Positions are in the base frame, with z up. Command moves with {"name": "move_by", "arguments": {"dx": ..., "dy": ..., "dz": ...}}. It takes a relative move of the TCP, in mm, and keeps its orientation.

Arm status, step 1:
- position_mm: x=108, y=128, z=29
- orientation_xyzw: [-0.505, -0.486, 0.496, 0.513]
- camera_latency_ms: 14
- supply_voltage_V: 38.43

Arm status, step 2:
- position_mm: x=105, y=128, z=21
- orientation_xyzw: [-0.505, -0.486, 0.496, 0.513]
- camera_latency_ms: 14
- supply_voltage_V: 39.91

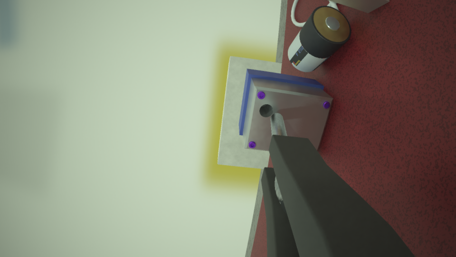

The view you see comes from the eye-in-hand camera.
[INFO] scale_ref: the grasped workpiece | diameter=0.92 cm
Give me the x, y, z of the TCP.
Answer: x=105, y=128, z=21
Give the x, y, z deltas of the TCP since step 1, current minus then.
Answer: x=-3, y=0, z=-8
